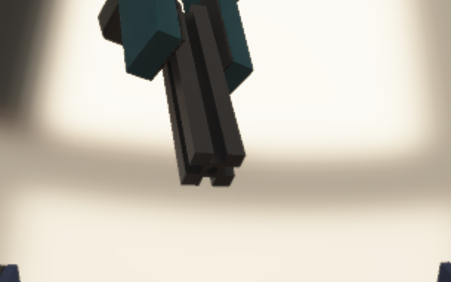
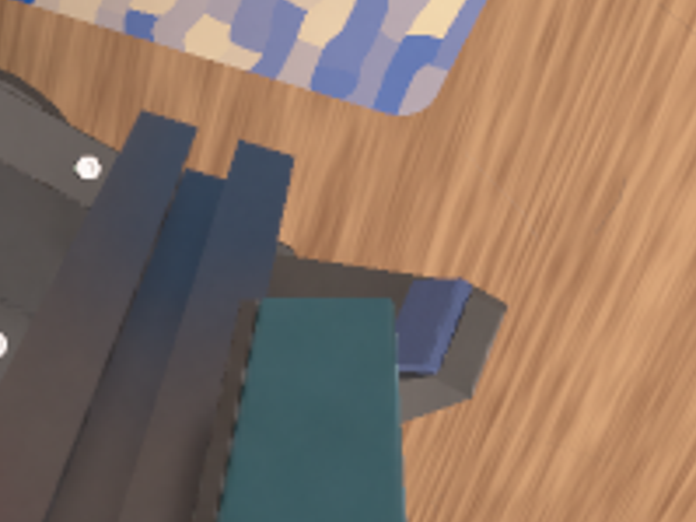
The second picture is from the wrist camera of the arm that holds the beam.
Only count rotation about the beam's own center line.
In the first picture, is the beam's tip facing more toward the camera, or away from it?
Toward
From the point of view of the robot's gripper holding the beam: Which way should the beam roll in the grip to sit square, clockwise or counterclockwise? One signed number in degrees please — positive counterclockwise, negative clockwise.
+18
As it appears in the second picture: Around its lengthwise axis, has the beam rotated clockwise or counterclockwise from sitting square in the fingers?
Clockwise
